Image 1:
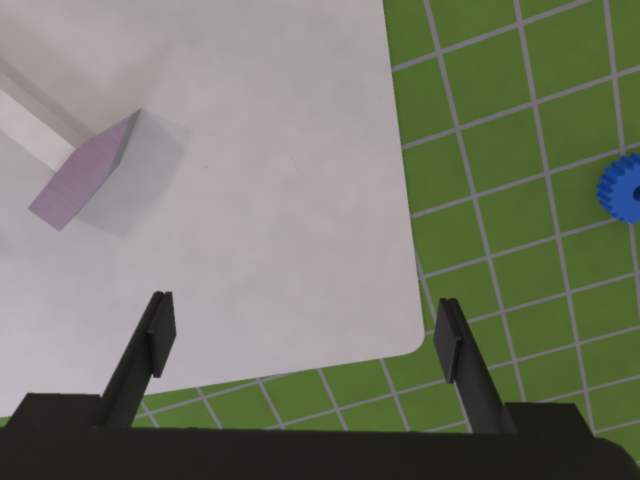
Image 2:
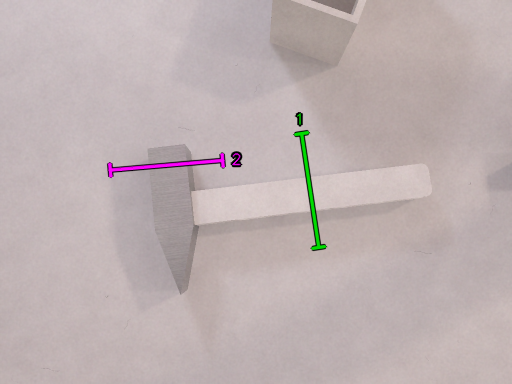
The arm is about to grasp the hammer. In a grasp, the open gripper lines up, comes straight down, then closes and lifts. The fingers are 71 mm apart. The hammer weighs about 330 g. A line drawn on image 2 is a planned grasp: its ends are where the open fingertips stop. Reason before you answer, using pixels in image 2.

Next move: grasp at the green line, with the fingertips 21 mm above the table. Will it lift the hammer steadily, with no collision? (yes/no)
Open fingertips: (301, 133) and (318, 247)
Way in: clear.
Between the pads: nothing. They close 4 mm short of it.
Answer: no
